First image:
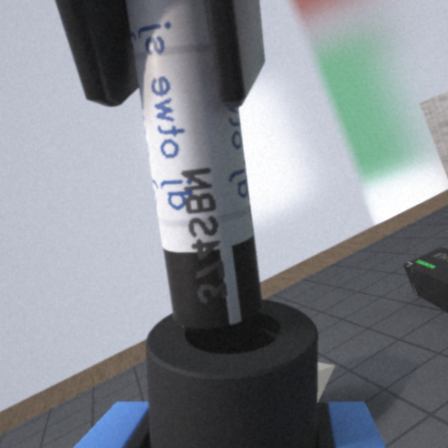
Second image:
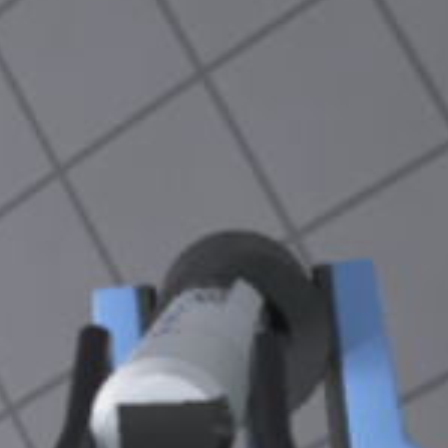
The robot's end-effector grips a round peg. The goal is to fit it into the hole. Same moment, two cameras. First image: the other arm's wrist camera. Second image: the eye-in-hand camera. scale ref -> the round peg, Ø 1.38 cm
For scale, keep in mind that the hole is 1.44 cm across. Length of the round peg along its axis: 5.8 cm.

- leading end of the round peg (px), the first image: x=219, y=316
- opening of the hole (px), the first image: x=233, y=330
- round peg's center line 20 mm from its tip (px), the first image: x=202, y=191
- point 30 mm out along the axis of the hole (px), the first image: x=229, y=128
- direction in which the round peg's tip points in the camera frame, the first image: [0.10, 0.98, 0.15]
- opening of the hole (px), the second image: x=241, y=341
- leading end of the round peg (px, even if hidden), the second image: x=220, y=323
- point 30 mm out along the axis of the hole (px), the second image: x=247, y=388
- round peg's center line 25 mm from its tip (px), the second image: x=200, y=360
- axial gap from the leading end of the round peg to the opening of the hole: 0.7 mm
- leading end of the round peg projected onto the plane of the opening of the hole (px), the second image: x=220, y=322
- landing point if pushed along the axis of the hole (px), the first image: x=219, y=321
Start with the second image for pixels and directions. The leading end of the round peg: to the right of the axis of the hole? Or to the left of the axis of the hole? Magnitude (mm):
left, 2.9 mm
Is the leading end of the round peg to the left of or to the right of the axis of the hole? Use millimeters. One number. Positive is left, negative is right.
2.9
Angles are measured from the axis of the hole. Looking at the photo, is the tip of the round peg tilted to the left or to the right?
To the right.
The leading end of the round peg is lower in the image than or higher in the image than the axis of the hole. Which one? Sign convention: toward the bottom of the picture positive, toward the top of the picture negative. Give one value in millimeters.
-2.7
